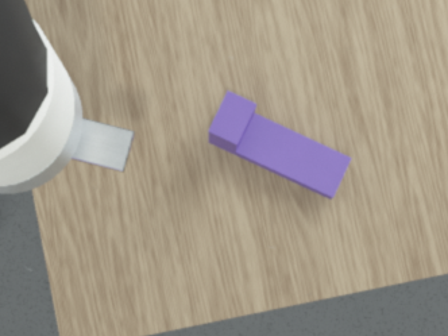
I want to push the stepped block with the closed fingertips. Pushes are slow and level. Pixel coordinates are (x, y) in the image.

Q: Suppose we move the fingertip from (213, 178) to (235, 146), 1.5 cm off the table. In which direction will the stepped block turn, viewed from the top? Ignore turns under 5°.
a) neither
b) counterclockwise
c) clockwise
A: c
